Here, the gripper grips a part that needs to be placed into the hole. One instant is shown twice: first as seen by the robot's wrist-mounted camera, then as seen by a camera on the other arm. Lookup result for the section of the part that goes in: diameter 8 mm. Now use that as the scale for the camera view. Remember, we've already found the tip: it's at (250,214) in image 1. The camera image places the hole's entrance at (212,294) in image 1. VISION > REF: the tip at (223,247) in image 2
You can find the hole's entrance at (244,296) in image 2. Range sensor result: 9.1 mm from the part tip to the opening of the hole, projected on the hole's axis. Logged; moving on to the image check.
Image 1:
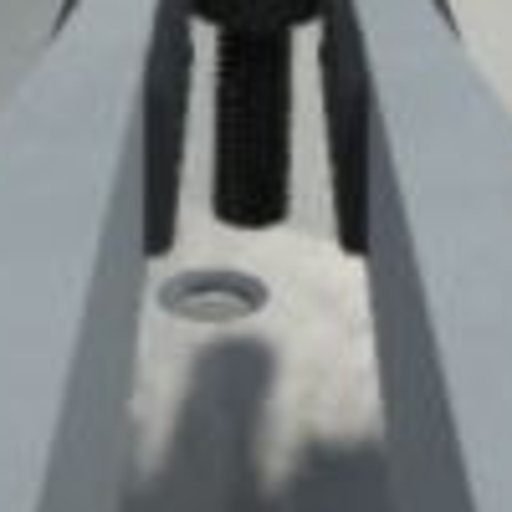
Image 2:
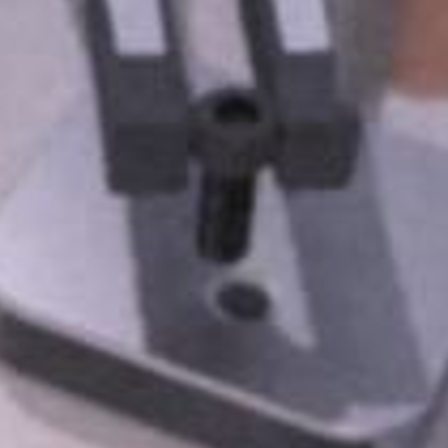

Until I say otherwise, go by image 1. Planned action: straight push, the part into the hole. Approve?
Not yet. Shift the part 3.8 mm left and 1.4 mm away from the camera. Then guide it straight in.
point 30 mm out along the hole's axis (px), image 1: (211,5)
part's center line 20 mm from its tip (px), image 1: (255,18)
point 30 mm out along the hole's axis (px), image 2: (266,147)
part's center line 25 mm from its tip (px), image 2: (235,122)
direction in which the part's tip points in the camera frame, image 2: [-0.06, 0.76, 0.65]
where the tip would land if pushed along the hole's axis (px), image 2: (217,290)
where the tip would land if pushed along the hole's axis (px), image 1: (250,300)

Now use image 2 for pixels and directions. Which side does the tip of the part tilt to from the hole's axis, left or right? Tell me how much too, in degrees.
right, 1°
